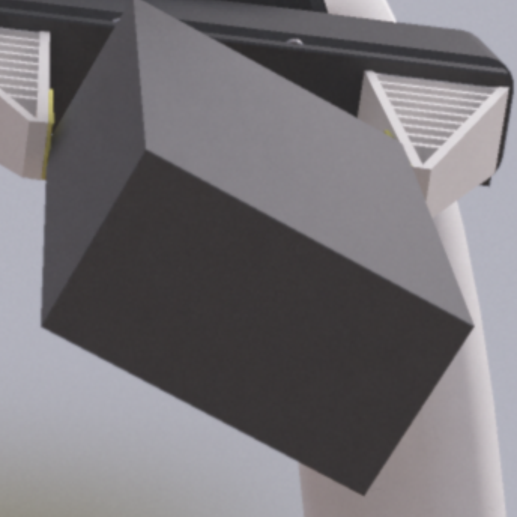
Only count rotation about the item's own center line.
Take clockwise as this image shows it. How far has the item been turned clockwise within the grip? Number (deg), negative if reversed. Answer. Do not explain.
22
